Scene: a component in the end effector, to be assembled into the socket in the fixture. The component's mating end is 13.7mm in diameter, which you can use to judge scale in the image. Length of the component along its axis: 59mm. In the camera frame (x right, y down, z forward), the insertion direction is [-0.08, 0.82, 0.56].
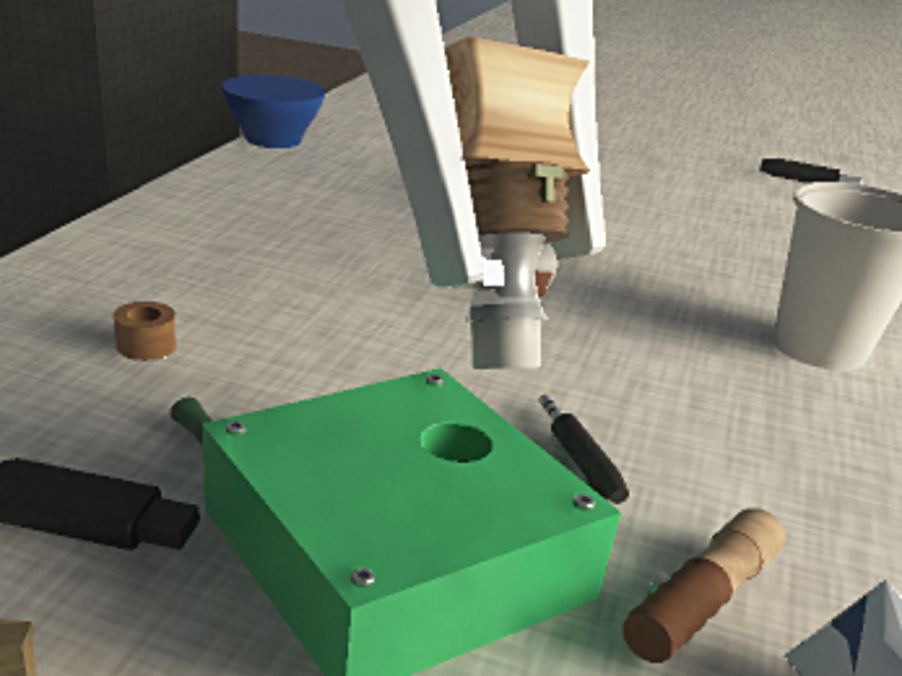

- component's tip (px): (506, 368)
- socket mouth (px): (456, 441)
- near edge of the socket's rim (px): (453, 460)
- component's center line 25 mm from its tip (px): (504, 240)
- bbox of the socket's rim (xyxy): [421, 422, 491, 461]
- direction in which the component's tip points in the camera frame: [0.03, 1.00, 0.09]
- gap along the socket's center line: 23.8 mm
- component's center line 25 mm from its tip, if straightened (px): (526, 249)
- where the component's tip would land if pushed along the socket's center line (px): (489, 466)
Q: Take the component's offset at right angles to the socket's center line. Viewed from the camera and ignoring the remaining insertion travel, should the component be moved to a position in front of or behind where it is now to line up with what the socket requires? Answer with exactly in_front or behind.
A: behind
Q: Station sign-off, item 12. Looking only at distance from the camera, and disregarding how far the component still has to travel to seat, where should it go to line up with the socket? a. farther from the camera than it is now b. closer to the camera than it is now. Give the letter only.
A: a
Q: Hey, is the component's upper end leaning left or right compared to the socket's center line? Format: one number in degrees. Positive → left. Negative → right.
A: +10
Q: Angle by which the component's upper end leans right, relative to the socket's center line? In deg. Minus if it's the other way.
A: -10
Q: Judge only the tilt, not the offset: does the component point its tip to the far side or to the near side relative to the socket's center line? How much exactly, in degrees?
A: 28 degrees to the near side
